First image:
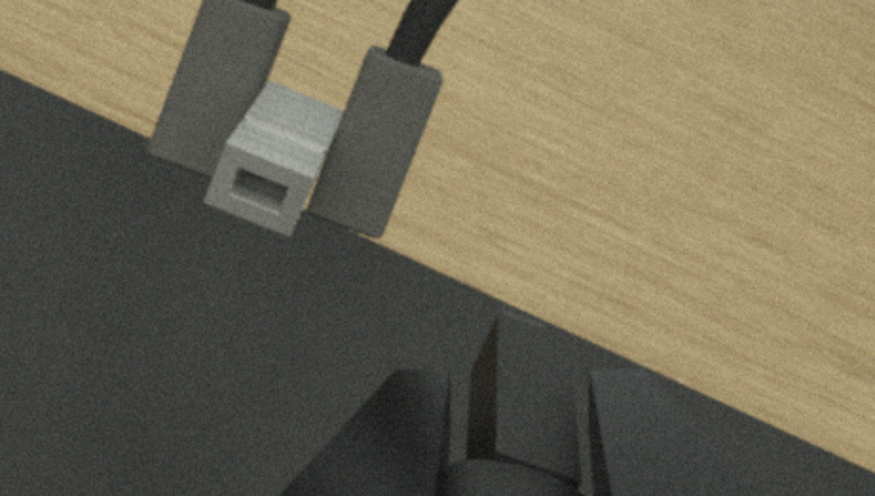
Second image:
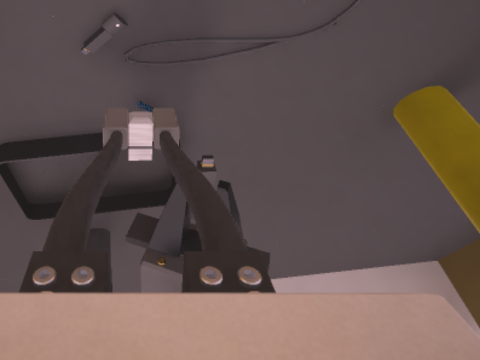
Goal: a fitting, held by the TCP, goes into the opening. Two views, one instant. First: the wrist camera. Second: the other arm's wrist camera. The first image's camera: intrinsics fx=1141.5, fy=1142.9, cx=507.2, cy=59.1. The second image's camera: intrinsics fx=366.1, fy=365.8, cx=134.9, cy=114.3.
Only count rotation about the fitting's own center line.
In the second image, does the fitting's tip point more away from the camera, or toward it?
toward
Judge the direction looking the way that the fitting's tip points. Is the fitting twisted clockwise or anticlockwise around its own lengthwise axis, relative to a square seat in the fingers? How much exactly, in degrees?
clockwise, 22.6 degrees
